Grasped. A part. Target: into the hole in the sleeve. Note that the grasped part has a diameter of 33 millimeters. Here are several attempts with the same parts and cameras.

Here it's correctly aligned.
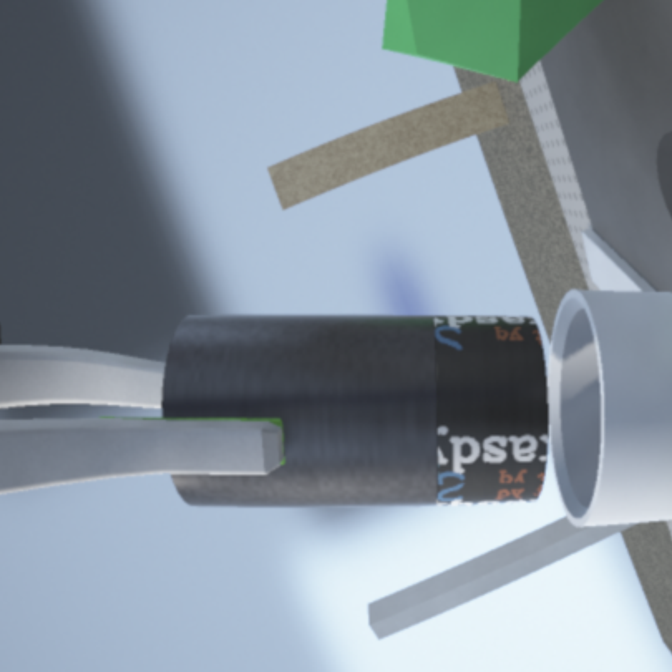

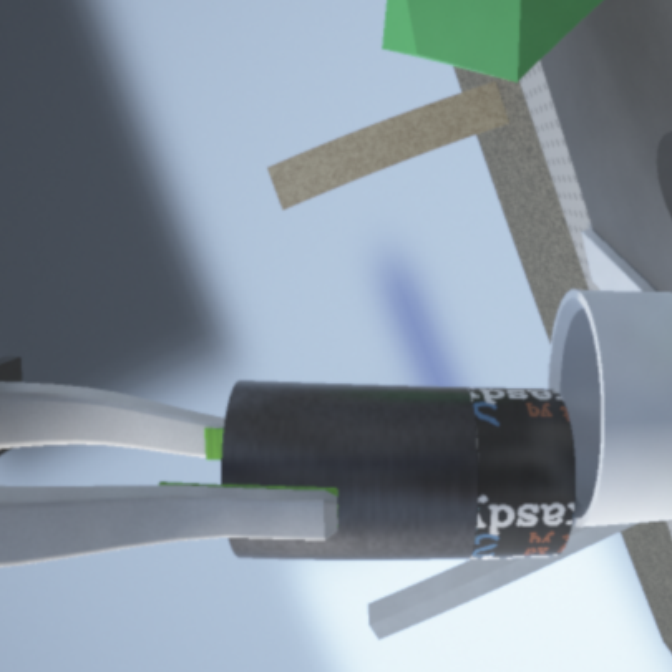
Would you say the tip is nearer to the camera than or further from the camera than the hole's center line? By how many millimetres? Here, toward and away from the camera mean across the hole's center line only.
further, 12.9 mm
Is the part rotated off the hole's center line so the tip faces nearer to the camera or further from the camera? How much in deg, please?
further, 3°
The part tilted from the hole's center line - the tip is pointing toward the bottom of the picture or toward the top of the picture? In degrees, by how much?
down, 2°
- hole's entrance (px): (571, 408)

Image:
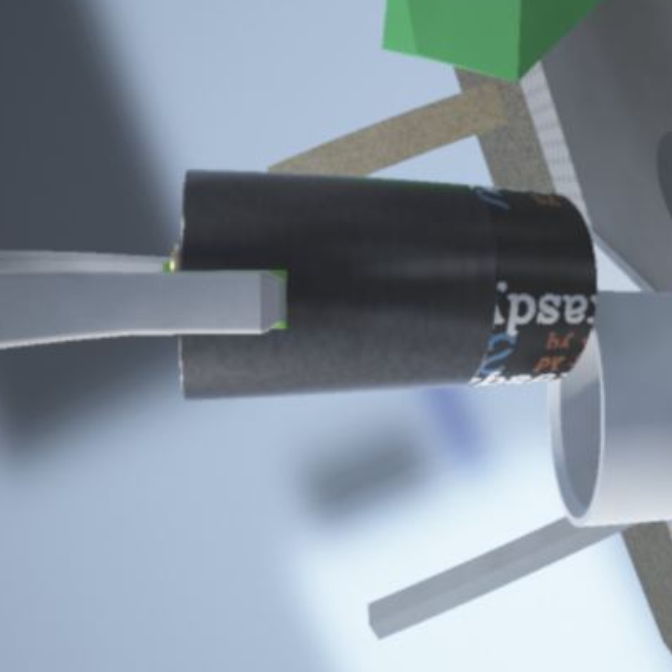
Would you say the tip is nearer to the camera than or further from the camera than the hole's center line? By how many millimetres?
nearer, 2.5 mm
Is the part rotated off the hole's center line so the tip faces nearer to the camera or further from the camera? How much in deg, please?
further, 18°
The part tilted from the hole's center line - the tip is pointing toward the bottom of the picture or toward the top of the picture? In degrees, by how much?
up, 2°
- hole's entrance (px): (571, 408)

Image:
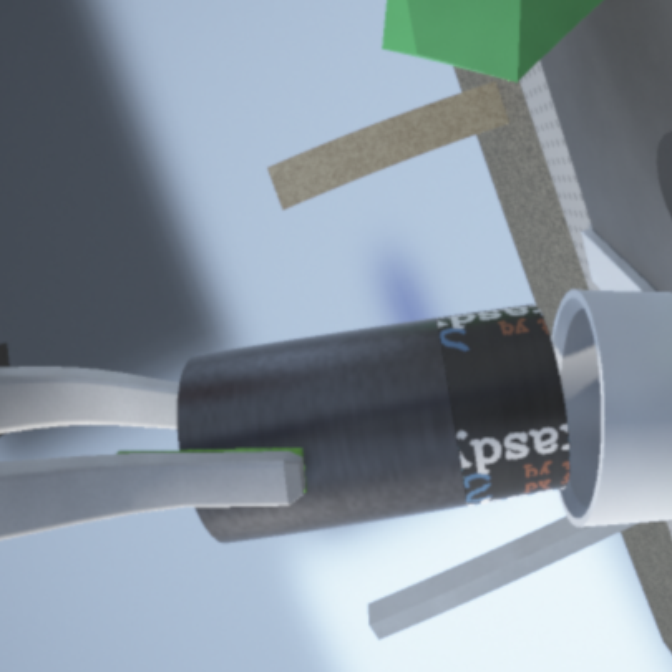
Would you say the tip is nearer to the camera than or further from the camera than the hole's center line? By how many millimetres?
nearer, 1.4 mm
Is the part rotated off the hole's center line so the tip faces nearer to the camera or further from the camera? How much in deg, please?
nearer, 2°
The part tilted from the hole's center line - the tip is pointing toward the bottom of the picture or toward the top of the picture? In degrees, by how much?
up, 8°
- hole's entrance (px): (571, 408)

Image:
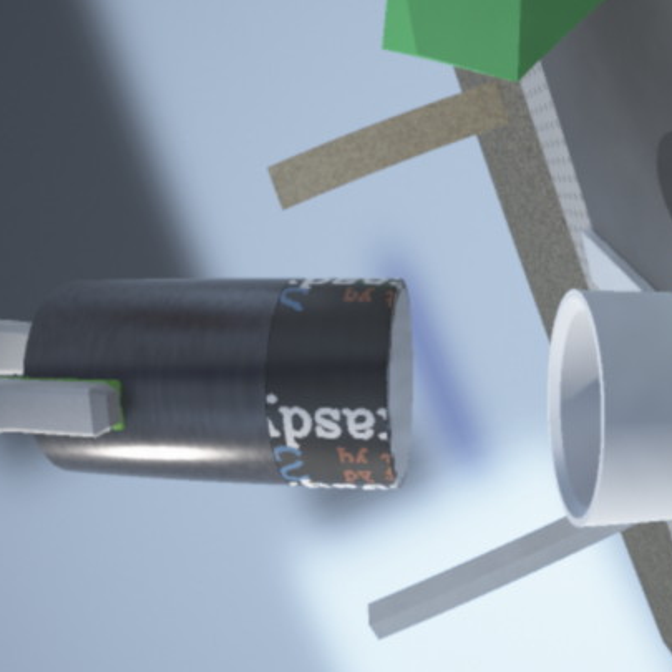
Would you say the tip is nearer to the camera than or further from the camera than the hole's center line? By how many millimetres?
nearer, 10.7 mm
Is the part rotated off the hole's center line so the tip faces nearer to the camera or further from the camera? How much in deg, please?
nearer, 7°
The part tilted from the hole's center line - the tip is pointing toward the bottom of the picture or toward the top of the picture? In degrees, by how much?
down, 1°
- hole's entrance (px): (571, 408)
